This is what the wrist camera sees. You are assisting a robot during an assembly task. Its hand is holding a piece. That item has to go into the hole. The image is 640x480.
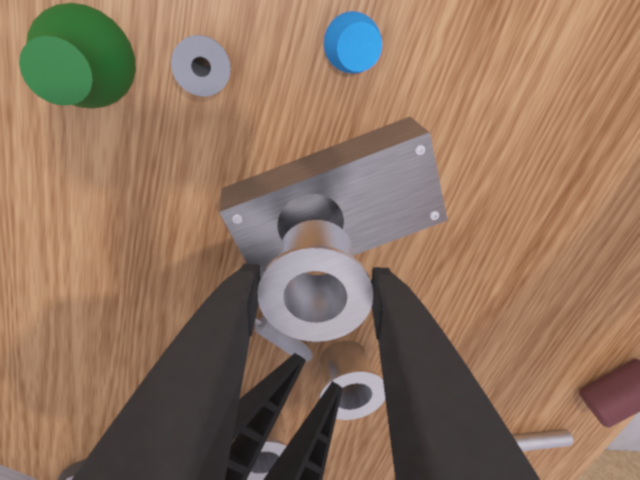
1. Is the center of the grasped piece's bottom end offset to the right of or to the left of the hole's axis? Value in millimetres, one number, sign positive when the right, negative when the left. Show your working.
Leading end at (316, 252), hole at (310, 224)
Gap along the axis ≈ 21.4 mm
Pushed straight in, it lands at (309, 226)
Its miss has a component of 1.8 px to the left
Scale that way ≈ 2.3 px/mm
Offset = 1.8 / 2.3 = 0.8 mm
=> -0.8
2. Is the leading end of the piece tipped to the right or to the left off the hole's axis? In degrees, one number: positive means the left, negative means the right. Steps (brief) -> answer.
Leading end at (316, 252)
20 mm back along its center line: (315, 281)
If it were straight, that would be at (324, 282)
The difference has a component of 8.4 px to the left
At about 2.82 px/mm, that's 8.4 / 2.82 = 3.0 mm
Its back end leans asin(3.0 / 20) = 9° that way, so its leading end points to the right
=> -9
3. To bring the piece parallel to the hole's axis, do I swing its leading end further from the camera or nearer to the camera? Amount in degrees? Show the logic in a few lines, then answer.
Leading end at (316, 252)
20 mm back along its center line: (315, 281)
If it were straight, that would be at (324, 282)
The difference has a component of 2.6 px nearer to the camera
At about 2.25 px/mm, that's 2.6 / 2.25 = 1.2 mm
Its back end leans asin(1.2 / 20) = 3° that way, so its leading end points further from the camera
=> nearer, 3°
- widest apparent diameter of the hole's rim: 67 px
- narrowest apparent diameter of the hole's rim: 58 px
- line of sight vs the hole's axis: 30°
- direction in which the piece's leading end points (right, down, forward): [0.01, -0.49, 0.87]
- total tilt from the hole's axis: 9°
